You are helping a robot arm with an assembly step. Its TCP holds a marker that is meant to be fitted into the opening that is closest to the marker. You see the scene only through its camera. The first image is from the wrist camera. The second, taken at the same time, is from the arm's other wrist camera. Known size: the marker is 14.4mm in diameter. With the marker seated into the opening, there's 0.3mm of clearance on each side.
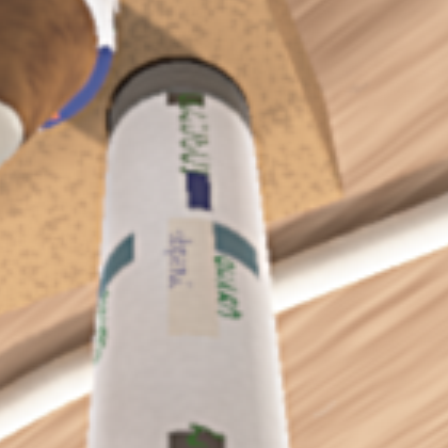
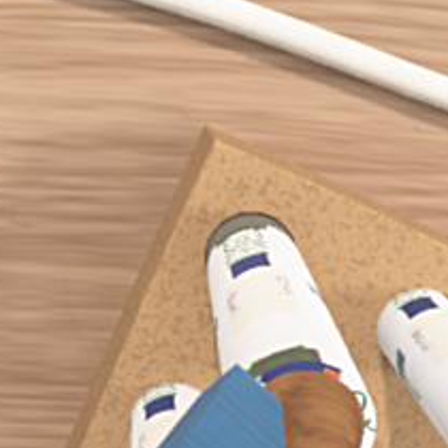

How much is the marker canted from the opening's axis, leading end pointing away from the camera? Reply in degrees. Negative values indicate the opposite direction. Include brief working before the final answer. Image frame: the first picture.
If it were straight, the marker would be seen about 26° from end-on
It's seen about 24° from end-on
Its tail end leans 26 - 24 = 2° closer to the camera, so its leading end points farther from the camera
Final answer: 2
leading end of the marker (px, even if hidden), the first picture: [180, 122]
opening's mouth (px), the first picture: [177, 121]
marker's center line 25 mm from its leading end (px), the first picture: [183, 238]
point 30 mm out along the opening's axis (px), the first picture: [179, 274]
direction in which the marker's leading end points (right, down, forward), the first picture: [0.03, -0.67, 0.74]
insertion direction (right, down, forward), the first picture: [0.04, -0.69, 0.72]
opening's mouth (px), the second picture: [250, 257]
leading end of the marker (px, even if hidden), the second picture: [250, 256]
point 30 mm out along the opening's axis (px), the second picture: [275, 307]
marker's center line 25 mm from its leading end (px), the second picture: [264, 301]
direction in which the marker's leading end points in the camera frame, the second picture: [-0.07, -0.44, 0.90]
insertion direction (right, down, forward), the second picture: [-0.10, -0.41, 0.90]
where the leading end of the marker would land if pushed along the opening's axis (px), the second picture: [250, 256]
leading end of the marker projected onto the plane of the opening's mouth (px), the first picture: [180, 121]
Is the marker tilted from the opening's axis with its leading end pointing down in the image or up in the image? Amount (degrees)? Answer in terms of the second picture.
1 degree up
